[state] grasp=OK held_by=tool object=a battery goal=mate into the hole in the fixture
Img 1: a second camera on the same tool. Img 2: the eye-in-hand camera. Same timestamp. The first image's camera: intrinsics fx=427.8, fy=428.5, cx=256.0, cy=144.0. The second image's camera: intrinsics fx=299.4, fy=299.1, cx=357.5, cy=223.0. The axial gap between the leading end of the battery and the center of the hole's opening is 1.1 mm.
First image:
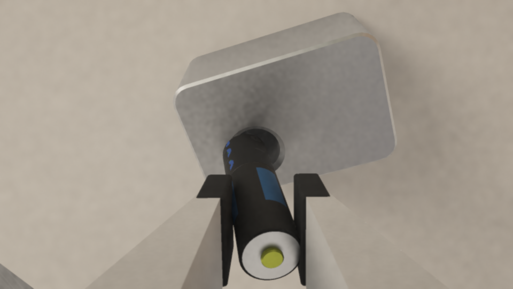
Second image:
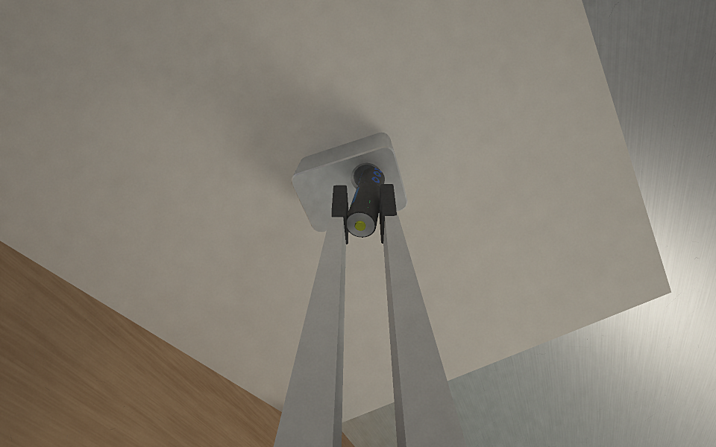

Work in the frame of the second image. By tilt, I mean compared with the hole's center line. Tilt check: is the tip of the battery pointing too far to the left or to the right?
right
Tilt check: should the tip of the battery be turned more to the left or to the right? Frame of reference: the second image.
left
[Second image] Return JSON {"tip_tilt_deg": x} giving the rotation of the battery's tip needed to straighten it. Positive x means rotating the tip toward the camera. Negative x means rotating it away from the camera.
{"tip_tilt_deg": -2}
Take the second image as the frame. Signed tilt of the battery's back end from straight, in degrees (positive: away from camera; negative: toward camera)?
+2°
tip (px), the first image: (244, 153)
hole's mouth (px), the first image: (256, 152)
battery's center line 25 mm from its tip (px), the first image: (255, 195)
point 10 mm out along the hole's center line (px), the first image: (256, 168)
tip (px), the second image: (372, 178)
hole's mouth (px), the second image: (366, 178)
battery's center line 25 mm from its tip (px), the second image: (367, 198)
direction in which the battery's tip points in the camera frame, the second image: [0.15, -0.54, 0.83]
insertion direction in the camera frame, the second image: [0.01, -0.51, 0.86]
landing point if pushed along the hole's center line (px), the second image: (372, 178)
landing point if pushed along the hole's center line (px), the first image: (244, 152)
